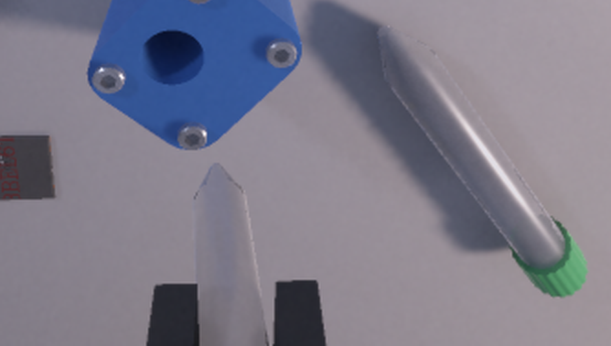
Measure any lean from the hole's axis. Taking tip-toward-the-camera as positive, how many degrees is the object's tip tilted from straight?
-4 degrees
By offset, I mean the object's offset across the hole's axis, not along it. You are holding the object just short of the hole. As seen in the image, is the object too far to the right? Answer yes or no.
Yes
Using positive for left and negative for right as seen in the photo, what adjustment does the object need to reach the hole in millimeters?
+10.2 mm
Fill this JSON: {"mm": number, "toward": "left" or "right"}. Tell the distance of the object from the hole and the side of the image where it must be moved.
{"mm": 10.2, "toward": "left"}
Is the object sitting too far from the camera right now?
Yes
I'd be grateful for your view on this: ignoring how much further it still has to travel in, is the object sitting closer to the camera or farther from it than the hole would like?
farther
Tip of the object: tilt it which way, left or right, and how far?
3° to the right
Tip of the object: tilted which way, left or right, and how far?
3° to the left
